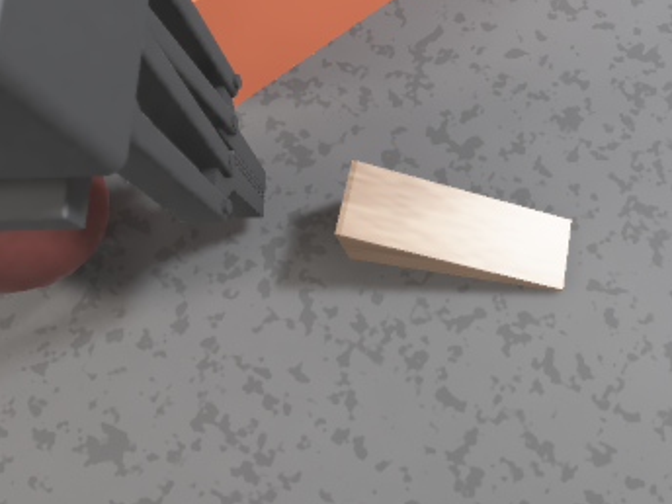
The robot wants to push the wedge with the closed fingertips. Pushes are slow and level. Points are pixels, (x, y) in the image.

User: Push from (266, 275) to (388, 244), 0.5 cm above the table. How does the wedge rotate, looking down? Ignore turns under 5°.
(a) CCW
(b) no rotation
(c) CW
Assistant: b
